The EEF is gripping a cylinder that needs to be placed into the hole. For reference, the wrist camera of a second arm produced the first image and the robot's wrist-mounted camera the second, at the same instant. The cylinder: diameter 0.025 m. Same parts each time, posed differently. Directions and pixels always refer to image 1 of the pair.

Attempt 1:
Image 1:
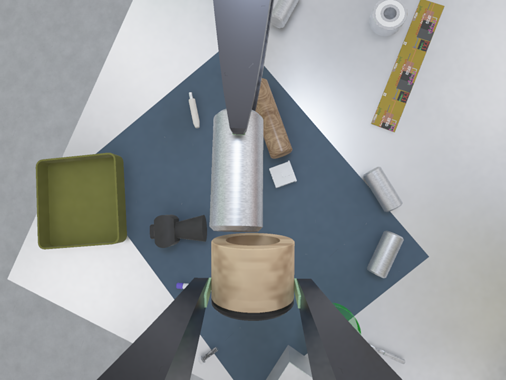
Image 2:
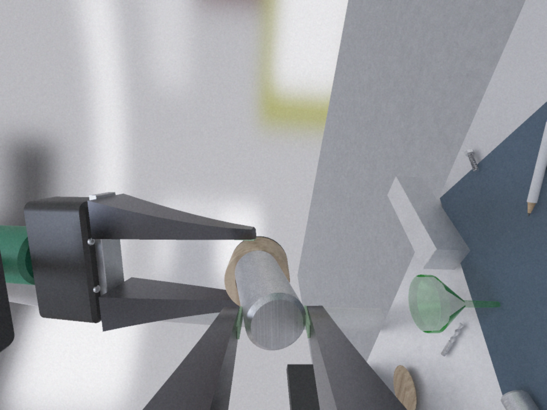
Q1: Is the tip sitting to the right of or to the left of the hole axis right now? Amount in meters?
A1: left, 0.008 m

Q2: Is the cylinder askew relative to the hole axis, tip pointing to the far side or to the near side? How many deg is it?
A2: near side, 11°

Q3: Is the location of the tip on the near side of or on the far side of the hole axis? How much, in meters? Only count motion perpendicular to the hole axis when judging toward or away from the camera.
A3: 0.000 m

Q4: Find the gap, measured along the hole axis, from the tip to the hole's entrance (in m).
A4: 0.004 m

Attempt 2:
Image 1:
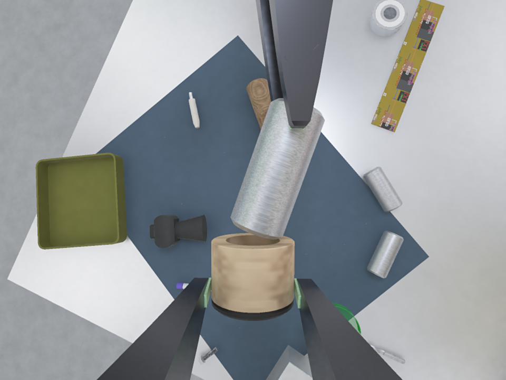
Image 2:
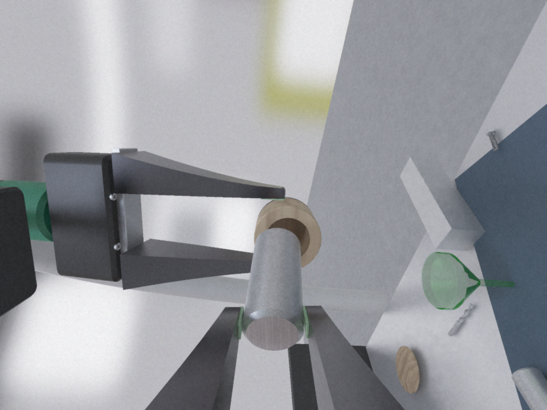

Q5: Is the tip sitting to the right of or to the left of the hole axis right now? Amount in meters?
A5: right, 0.001 m

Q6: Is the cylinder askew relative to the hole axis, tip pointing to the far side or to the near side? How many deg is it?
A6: far side, 3°

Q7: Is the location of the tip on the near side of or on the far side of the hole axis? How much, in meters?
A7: near side, 0.006 m

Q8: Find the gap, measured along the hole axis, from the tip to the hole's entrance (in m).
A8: 0.006 m

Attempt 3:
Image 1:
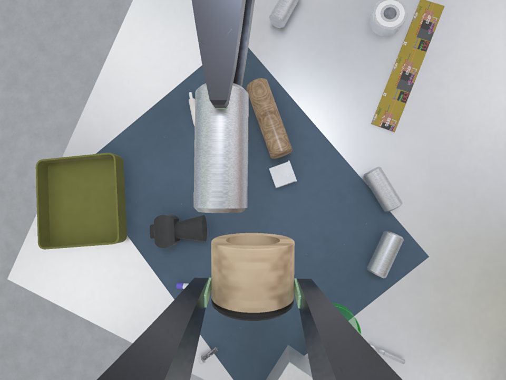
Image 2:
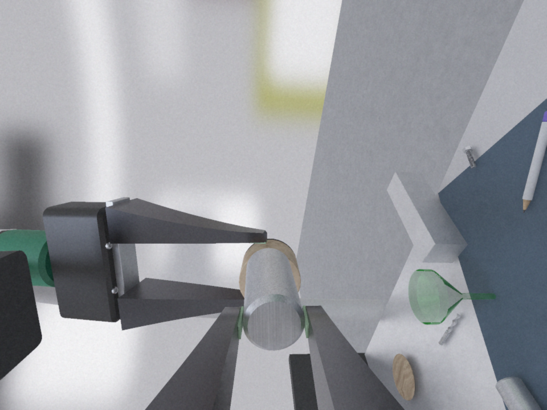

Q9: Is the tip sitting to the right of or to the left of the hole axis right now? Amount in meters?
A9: left, 0.015 m

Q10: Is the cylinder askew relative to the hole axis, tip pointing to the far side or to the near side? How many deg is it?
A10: near side, 2°

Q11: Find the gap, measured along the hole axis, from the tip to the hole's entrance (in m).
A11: 0.013 m

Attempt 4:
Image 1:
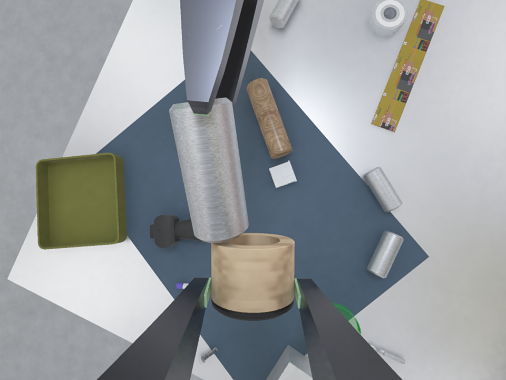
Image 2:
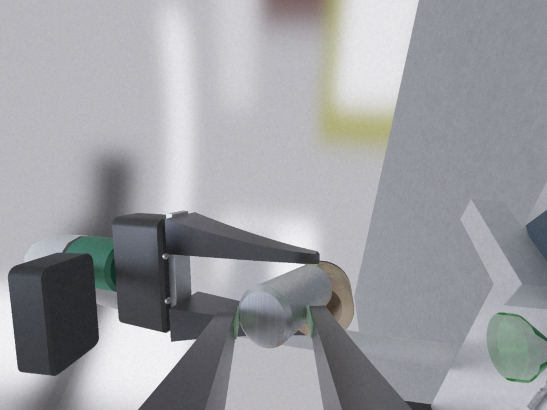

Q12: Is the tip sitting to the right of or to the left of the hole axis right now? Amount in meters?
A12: left, 0.014 m

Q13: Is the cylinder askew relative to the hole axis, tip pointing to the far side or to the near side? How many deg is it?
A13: far side, 16°

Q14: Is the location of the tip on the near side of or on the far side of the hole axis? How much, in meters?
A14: near side, 0.004 m

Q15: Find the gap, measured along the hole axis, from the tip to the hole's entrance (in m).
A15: 0.005 m

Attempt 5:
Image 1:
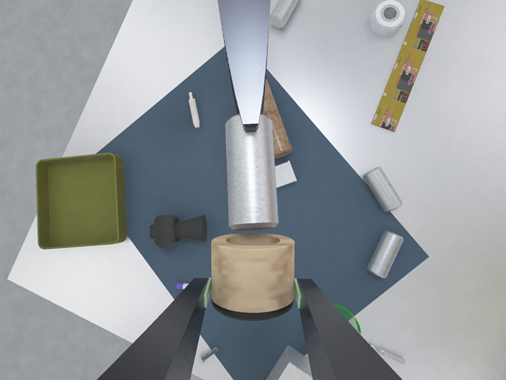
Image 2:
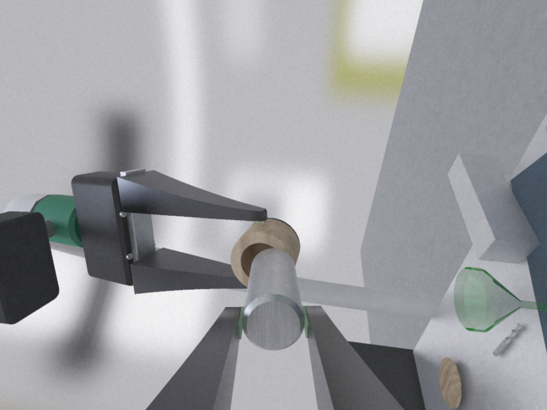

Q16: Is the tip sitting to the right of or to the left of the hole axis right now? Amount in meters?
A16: 0.000 m

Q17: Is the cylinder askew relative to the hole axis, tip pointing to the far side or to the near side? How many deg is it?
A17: near side, 12°

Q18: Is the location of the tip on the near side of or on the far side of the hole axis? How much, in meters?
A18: far side, 0.008 m

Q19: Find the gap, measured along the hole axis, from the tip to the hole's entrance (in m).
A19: 0.004 m
